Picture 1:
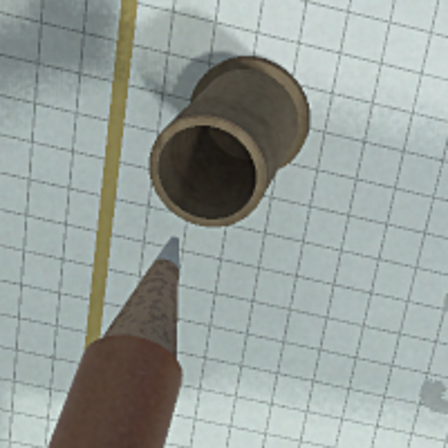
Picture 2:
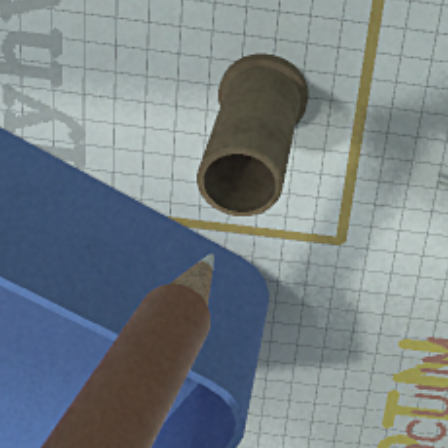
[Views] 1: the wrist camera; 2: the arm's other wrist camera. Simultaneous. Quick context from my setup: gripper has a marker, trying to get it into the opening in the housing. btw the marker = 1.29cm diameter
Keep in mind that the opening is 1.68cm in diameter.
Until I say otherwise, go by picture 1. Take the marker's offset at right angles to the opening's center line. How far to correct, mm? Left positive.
1 mm
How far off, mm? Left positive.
-1 mm
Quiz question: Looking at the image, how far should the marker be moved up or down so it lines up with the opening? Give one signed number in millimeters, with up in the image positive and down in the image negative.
+2 mm
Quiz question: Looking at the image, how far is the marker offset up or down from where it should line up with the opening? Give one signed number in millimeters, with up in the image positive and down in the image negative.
-2 mm
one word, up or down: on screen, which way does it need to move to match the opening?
up
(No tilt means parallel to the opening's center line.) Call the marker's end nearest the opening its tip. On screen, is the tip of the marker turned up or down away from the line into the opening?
up
